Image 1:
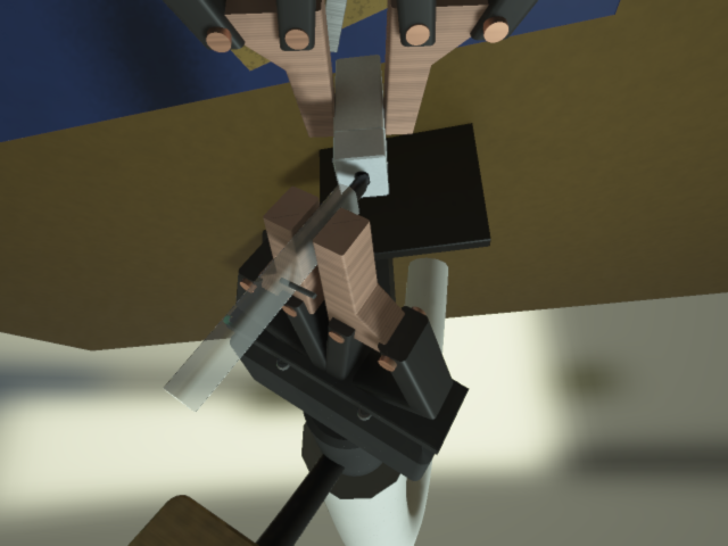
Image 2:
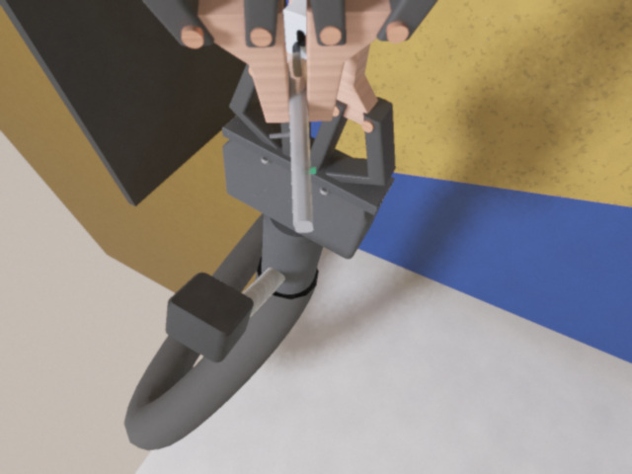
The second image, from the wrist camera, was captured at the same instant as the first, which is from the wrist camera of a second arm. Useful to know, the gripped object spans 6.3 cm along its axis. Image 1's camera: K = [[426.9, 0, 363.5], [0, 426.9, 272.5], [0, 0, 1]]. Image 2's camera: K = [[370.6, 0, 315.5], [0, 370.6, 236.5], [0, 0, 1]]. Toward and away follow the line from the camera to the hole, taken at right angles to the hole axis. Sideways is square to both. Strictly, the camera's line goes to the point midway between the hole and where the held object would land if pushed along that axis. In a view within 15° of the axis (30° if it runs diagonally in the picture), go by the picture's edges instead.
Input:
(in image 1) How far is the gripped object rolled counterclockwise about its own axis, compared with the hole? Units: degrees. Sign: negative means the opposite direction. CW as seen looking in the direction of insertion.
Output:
2
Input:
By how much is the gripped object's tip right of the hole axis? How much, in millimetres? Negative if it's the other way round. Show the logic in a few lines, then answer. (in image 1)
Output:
Tip at (366, 178), hole at (362, 179)
Gap along the axis ≈ 1.2 mm
Pushed straight in, it lands at (366, 174)
Its miss has a component of 4.3 px right
Scale that way ≈ 4.07 px/mm
Offset = 4.3 / 4.07 = 1.1 mm
=> 1.1
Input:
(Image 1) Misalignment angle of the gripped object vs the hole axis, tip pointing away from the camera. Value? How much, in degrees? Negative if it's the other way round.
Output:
5
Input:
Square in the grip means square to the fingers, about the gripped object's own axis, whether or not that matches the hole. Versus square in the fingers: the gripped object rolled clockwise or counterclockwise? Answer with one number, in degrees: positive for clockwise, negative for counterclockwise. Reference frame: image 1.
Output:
-6
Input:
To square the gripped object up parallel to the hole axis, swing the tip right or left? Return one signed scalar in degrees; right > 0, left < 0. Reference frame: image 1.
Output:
-32
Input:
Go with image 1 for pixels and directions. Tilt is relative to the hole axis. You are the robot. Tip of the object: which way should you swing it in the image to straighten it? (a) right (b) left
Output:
b
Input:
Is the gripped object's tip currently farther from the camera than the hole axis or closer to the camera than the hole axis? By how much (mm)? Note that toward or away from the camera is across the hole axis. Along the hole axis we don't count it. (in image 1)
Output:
closer, 1.8 mm
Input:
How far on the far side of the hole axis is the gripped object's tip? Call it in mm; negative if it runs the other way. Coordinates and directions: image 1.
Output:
-1.8
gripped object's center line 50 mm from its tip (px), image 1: (229, 341)
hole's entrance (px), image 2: (301, 38)
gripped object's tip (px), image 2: (296, 44)
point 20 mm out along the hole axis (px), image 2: (267, 77)
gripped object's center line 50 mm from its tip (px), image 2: (301, 182)
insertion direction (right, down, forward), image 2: [0.48, -0.78, 0.39]
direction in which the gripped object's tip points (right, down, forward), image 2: [-0.05, -0.94, 0.35]
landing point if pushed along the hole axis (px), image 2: (298, 42)
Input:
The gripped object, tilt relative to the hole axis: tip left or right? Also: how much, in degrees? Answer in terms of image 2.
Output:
left, 29 degrees
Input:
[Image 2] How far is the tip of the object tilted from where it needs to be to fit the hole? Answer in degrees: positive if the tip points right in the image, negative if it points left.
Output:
-29°
